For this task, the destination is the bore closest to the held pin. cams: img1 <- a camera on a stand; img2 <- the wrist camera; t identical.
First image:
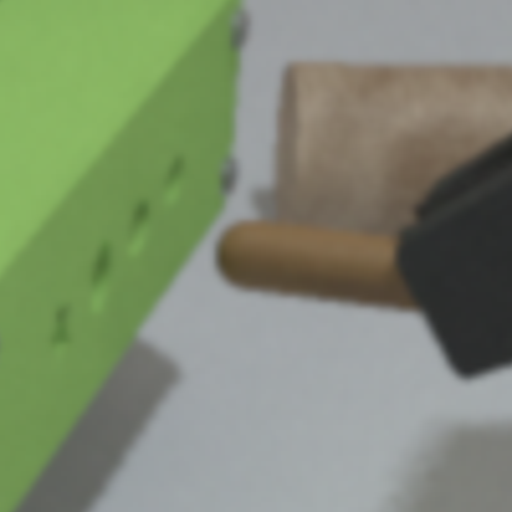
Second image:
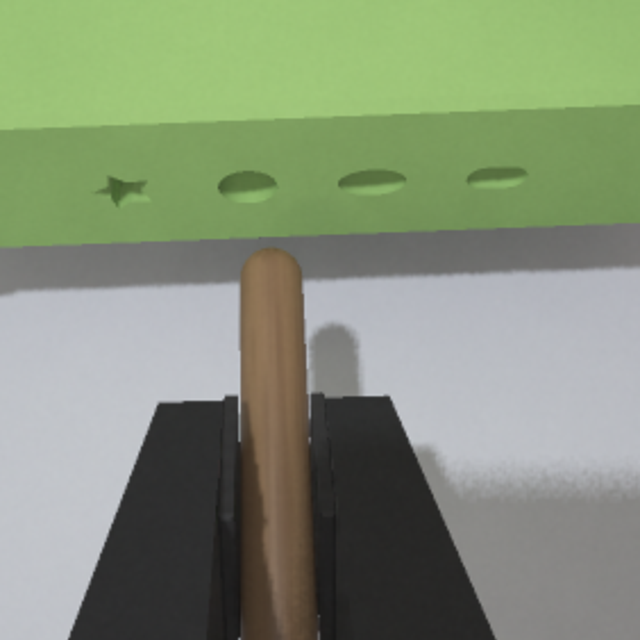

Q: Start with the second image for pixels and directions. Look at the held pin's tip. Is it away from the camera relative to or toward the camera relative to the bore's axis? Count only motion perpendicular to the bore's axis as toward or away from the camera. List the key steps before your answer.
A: The second image: tip at (270, 251), bore at (248, 187)
The first image: tip at (215, 250), bore at (101, 277)
Let g be the gap along the axis, d the offset away from the second image's camera, and s the offset to the right in the second image
s ≈ 2.4 mm
In the second image it looks 6.8 mm out along the axis: 0.84 g + 0.54 d - 0.01 s = 6.8
In the first image it looks -3.8 mm across the axis (down is positive): 0.95 d - 0.32 s = -3.8
Solving: g = 10.2 mm, d = -3.2 mm
Answer: Toward
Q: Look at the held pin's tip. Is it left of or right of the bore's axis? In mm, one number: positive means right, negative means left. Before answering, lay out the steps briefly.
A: Tip at (270, 251), bore at (248, 187)
Gap along the axis ≈ 10.1 mm
Pushed straight in, it lands at (268, 171)
Its miss has a component of 21.0 px right
Scale that way ≈ 8.81 px/mm
Offset = 21.0 / 8.81 = 2.4 mm
Answer: 2.4
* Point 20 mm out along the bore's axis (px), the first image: (312, 305)
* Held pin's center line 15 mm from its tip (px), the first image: (375, 271)
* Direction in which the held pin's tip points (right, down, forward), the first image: [-0.95, -0.17, 0.25]
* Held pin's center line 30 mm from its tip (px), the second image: (277, 557)
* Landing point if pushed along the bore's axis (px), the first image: (109, 237)
